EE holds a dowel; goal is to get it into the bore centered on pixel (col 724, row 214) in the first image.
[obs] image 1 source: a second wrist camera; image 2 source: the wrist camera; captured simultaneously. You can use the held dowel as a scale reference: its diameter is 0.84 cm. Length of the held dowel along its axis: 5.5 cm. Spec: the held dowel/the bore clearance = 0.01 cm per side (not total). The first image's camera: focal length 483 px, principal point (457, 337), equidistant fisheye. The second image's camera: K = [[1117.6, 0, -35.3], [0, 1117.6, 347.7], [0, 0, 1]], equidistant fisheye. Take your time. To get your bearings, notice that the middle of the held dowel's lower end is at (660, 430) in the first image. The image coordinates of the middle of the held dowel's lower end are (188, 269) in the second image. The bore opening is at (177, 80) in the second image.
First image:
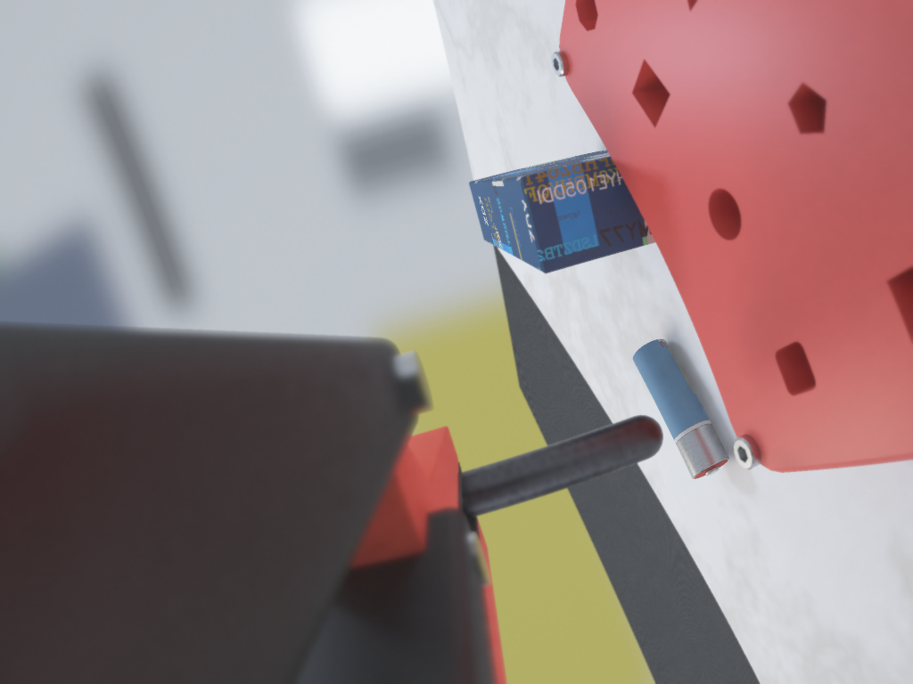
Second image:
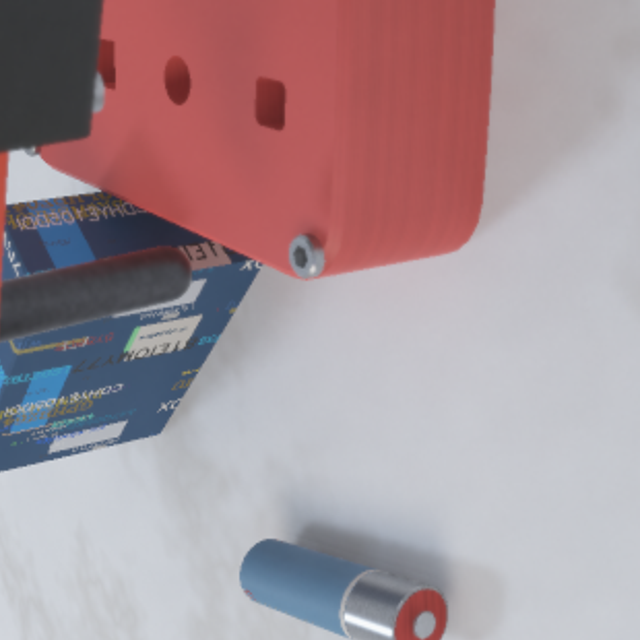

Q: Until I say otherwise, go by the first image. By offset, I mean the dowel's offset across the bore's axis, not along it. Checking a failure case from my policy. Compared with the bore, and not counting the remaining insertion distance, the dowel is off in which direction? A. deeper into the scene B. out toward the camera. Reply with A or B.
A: A
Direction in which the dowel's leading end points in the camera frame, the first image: [0.96, -0.29, -0.01]
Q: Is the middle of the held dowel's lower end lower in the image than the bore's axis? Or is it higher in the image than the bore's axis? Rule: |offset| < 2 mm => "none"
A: Lower
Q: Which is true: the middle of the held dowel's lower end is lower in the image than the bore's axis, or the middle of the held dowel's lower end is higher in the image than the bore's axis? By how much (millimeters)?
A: 31.0 mm lower
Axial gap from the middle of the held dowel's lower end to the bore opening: 15.4 mm
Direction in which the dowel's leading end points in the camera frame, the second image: [0.93, -0.22, 0.29]
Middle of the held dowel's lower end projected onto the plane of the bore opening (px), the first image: (726, 402)
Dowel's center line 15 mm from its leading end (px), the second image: (100, 288)
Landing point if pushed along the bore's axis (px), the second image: (269, 255)
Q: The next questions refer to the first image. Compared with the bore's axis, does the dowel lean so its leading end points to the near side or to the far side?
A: Near side
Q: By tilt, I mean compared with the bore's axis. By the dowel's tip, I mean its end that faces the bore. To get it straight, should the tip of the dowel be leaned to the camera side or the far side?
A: Lean it 3° to the far side.
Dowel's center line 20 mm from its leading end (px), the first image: (559, 466)
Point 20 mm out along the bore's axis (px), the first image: (620, 242)
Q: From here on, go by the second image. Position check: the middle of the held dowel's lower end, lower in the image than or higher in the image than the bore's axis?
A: Lower
